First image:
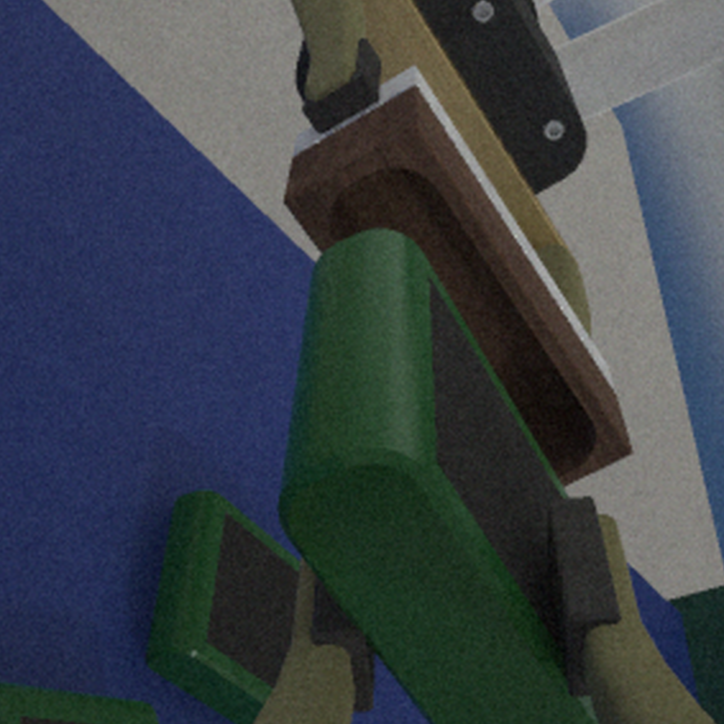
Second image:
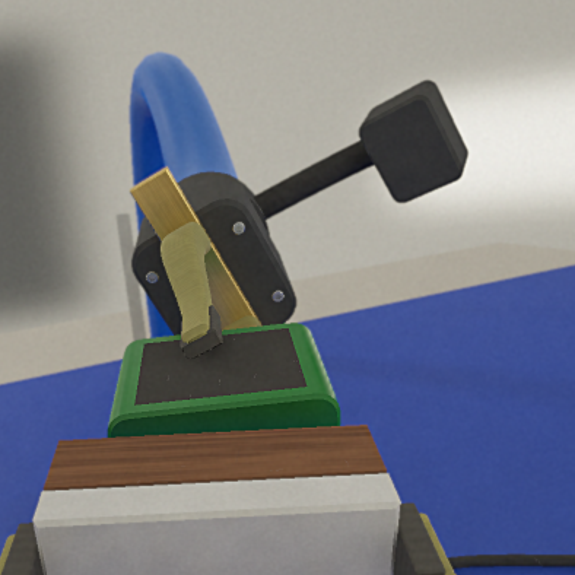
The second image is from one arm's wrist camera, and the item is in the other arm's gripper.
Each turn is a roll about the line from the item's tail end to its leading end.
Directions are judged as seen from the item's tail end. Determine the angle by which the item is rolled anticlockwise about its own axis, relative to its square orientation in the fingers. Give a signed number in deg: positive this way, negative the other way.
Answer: 24
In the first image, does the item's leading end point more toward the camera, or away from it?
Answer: away
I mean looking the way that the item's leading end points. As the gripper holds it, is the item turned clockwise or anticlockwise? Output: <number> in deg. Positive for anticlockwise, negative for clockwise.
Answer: 24
